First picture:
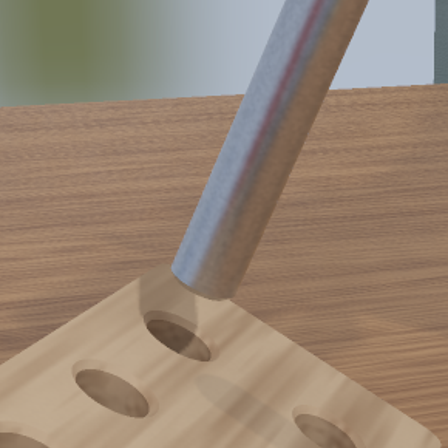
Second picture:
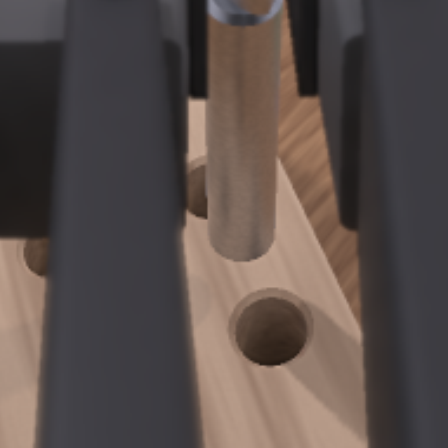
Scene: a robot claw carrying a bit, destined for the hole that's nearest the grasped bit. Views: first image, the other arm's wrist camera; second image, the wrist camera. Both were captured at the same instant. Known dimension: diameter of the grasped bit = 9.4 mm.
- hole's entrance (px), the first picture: (181, 335)
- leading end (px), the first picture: (200, 286)
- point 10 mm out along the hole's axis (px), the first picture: (213, 278)
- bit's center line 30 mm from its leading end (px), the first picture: (290, 82)
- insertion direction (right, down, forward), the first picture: [-0.49, 0.76, 0.42]
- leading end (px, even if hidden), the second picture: (241, 235)
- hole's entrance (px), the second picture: (270, 327)
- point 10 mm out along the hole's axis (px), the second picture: (265, 289)
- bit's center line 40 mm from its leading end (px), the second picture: (242, 44)
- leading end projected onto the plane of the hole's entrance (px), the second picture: (248, 279)
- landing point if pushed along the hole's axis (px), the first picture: (164, 352)
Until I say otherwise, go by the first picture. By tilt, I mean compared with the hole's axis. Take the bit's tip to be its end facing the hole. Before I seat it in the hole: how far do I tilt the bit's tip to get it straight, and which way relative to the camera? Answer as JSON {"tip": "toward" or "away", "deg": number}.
{"tip": "away", "deg": 2}
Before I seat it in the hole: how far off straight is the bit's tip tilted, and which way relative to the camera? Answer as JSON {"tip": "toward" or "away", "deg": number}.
{"tip": "toward", "deg": 2}
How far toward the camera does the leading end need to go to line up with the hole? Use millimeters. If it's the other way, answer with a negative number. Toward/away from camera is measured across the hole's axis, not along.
-8.2
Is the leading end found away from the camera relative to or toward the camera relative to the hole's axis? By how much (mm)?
toward, 8.2 mm
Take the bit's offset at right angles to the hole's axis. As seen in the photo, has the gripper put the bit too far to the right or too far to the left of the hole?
It has put it too far to the left.
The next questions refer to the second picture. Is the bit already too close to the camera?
No
